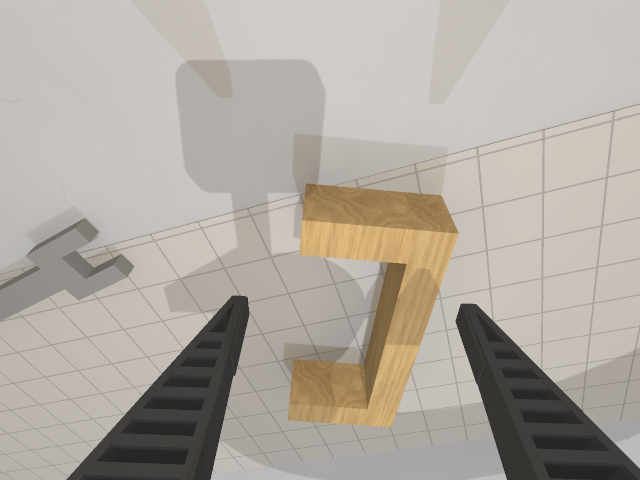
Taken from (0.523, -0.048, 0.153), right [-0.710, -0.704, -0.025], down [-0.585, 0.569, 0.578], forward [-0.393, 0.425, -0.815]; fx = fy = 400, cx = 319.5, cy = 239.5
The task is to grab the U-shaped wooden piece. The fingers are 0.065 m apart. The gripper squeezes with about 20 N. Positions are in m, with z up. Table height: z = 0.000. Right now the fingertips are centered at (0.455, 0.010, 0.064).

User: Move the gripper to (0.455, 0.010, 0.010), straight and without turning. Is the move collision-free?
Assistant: No.

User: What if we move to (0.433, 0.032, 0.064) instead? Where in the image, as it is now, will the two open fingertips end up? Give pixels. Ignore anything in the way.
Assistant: (255, 367) and (438, 374)

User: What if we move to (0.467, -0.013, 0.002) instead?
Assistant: (286, 150) and (448, 155)

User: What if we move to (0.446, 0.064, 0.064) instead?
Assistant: (175, 387) and (348, 394)
